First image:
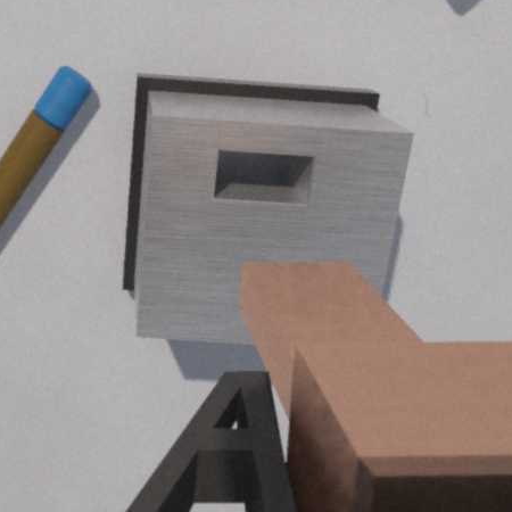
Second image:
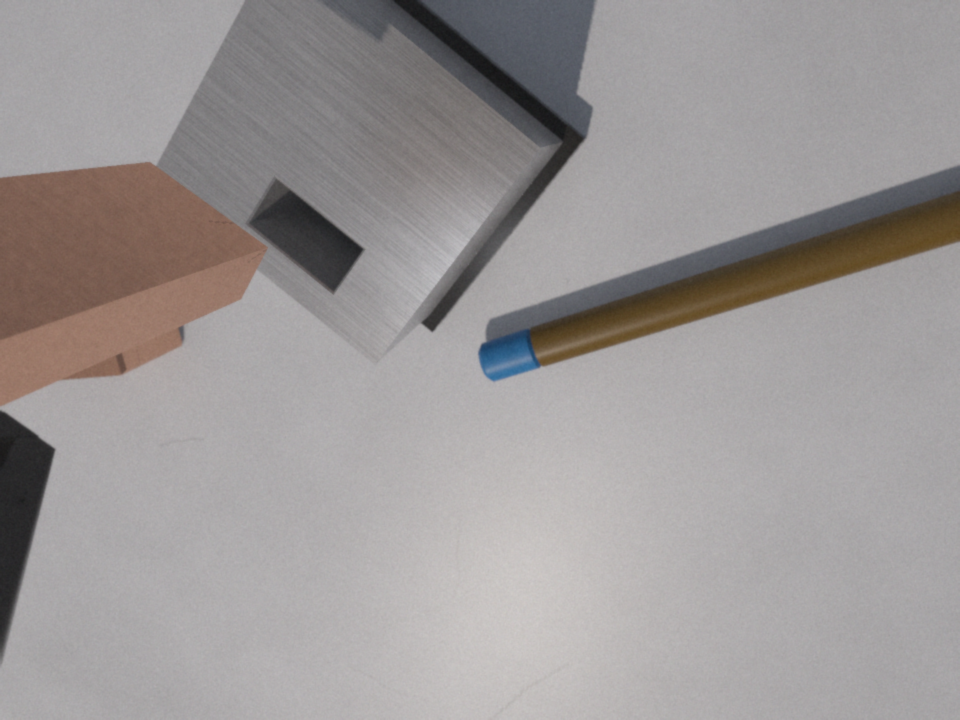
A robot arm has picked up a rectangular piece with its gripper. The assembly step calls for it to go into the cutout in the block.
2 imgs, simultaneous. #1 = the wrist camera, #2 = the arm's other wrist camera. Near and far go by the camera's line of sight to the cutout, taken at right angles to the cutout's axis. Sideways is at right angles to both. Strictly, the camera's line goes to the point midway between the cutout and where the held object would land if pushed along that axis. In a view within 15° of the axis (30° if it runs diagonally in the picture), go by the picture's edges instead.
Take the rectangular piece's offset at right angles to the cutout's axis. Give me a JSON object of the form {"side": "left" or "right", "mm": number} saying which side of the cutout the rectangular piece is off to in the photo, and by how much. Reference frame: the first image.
{"side": "left", "mm": 4.8}
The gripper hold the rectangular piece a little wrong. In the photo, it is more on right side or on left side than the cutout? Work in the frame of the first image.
Left side
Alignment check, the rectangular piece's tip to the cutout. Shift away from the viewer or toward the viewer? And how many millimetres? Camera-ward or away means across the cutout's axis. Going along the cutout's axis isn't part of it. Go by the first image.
Toward, 6.5 mm
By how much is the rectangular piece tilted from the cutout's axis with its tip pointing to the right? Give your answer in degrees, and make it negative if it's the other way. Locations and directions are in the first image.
-2
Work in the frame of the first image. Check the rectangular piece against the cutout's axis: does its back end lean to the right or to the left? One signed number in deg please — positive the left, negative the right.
-2
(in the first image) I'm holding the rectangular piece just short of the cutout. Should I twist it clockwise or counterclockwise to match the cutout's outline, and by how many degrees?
Clockwise, 4 degrees.
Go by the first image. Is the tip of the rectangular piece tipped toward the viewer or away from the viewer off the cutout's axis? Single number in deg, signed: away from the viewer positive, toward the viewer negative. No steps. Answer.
1
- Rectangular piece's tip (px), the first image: (293, 285)
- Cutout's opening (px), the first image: (263, 178)
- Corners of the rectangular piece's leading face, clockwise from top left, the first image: (241, 262), (348, 261), (344, 307), (239, 308)
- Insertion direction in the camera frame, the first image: [0.00, -0.39, 0.92]
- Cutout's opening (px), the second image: (304, 236)
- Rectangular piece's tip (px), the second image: (196, 231)
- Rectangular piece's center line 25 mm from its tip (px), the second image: (22, 277)
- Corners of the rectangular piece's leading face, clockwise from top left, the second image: (149, 161), (268, 247), (241, 299), (126, 216)
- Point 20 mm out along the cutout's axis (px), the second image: (246, 256)
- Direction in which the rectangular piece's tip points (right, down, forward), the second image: [0.24, -0.31, 0.92]
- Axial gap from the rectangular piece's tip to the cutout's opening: 39.5 mm
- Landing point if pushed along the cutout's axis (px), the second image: (329, 198)
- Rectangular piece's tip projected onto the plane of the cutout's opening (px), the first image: (257, 217)
